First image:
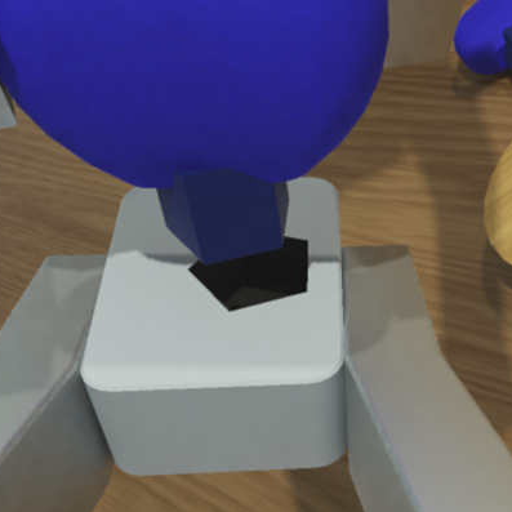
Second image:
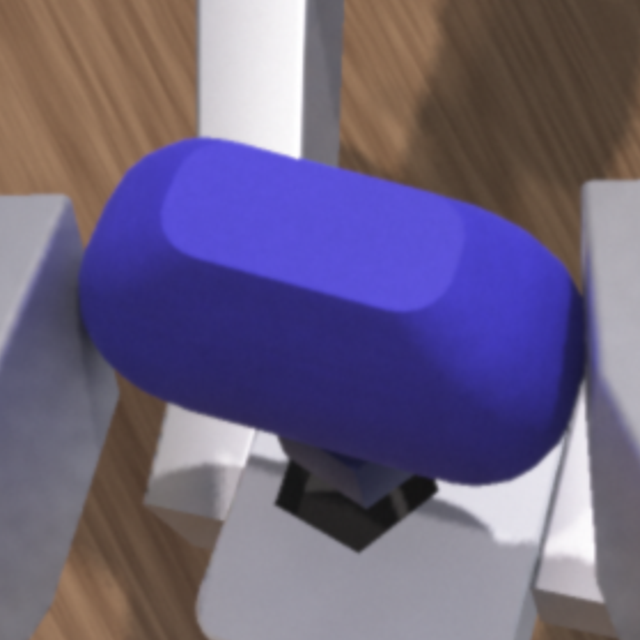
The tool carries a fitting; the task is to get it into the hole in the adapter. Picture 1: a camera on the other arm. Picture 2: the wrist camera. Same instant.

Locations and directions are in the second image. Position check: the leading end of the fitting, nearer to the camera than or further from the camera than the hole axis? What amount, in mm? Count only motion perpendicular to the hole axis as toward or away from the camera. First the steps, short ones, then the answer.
The second image: tip at (367, 430), hole at (356, 473)
The first image: tip at (233, 228), hole at (254, 267)
Let g be the gap along the axis, d the offset away from the second image's camera, and s the offset to the right in the second image
s ≈ 2.2 mm
In the second image it looks 3.8 mm out along the axis: 0.43 g + 0.9 d - 0.01 s = 3.8
In the first image it looks 5.1 mm out along the axis: 0.75 g - 0.61 d - 0.25 s = 5.1
Solving: g = 7.9 mm, d = 0.5 mm
=> further, 0.5 mm

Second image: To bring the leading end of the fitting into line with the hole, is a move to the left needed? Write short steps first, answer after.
Tip at (367, 430), hole at (356, 473)
Gap along the axis ≈ 7.9 mm
Pushed straight in, it lands at (376, 463)
Its miss has a component of 21.6 px to the right
Scale that way ≈ 9.69 px/mm
Offset = 21.6 / 9.69 = 2.2 mm
=> yes

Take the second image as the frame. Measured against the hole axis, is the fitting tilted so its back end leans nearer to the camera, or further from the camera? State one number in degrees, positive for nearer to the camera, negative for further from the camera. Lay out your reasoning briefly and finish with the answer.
If it were straight, the fitting would be seen about 27° from end-on
It's seen about 21° from end-on
Its back end leans 27 - 21 = 6° nearer to the camera, so its tip points further from the camera
=> 6

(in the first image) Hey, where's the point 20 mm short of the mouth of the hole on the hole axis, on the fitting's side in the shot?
(236, 140)

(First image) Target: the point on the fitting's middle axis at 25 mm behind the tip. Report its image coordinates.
(194, 34)

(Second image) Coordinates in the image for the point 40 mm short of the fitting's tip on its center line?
(319, 248)

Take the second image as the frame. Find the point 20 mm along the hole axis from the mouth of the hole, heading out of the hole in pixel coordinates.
(330, 383)

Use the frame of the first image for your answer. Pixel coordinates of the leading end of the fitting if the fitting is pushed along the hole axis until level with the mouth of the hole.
(241, 275)

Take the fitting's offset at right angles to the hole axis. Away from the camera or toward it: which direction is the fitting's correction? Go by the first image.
Away from the camera.

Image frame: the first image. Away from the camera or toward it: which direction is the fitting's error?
Toward the camera.

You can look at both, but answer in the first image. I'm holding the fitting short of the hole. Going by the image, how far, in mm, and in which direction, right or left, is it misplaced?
1.9 mm, left

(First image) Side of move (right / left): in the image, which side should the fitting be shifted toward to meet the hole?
Right
